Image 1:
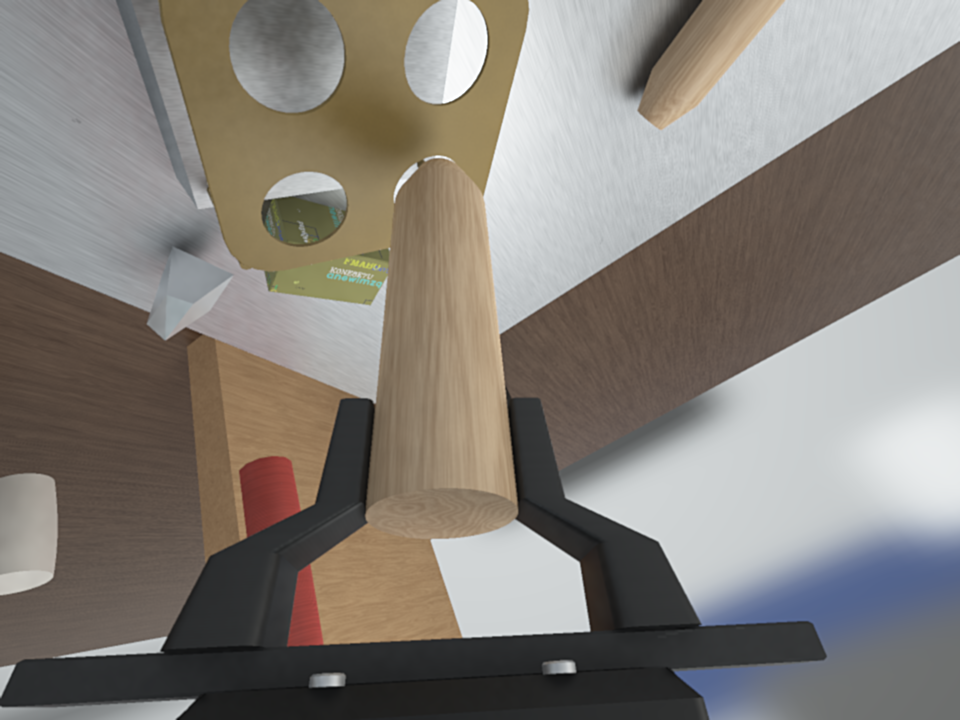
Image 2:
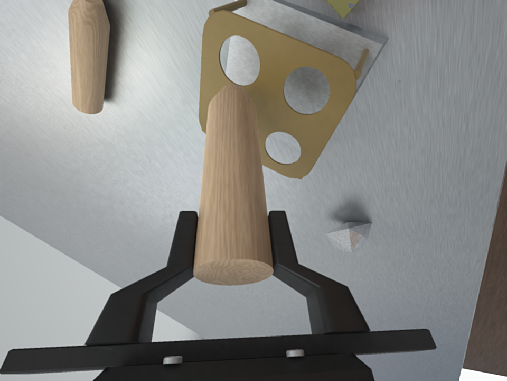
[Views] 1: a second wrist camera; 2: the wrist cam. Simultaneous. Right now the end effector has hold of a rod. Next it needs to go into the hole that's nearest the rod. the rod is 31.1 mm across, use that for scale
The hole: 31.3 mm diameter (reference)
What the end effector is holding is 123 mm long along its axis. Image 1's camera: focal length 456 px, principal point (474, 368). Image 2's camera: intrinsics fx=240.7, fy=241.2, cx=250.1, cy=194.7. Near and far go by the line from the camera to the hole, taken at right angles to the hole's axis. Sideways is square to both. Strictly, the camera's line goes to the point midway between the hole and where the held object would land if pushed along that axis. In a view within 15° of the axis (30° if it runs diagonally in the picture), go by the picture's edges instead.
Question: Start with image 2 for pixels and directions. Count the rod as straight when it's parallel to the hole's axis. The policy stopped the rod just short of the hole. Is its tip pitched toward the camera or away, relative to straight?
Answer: Its tip is pitched away from the camera.
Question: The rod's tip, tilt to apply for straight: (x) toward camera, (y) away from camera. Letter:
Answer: x
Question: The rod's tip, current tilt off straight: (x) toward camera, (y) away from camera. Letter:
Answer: y
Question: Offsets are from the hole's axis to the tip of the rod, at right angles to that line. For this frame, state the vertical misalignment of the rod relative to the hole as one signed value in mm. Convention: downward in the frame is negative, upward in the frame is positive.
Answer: -14.2 mm
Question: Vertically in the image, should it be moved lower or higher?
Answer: Higher
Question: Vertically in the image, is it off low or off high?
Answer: Low
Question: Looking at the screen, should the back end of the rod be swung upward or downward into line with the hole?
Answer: upward
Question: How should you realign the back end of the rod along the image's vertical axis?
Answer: Tilt it up
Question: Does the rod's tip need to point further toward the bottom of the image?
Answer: Yes
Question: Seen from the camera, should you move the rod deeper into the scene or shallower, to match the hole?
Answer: Shallower
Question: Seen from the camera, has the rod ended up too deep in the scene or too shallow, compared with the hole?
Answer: Too deep
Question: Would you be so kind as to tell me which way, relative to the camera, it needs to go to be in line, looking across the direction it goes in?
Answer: Toward the camera
